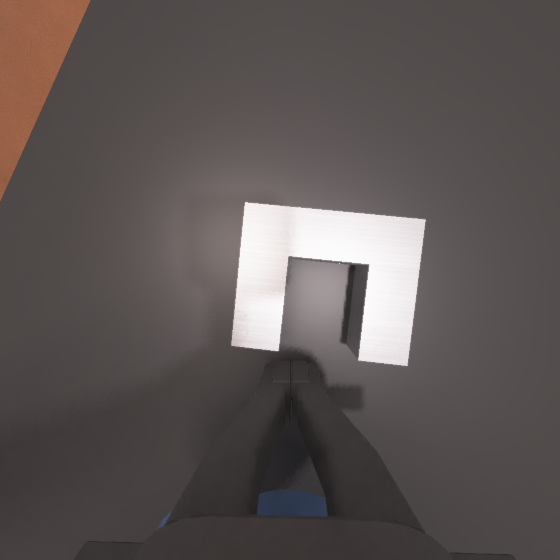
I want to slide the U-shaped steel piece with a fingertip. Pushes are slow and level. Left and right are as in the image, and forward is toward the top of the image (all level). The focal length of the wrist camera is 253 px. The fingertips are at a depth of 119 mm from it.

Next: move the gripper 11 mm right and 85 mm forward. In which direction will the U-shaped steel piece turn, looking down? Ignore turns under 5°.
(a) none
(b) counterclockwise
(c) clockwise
c

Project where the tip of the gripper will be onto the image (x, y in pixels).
[314, 195]

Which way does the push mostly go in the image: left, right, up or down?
up

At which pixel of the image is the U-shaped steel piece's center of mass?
[323, 273]

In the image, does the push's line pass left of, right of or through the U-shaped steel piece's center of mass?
Left of it

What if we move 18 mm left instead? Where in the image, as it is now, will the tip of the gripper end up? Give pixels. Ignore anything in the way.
[253, 378]

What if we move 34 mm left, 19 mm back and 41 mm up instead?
[183, 493]

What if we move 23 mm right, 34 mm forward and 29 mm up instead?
[357, 319]
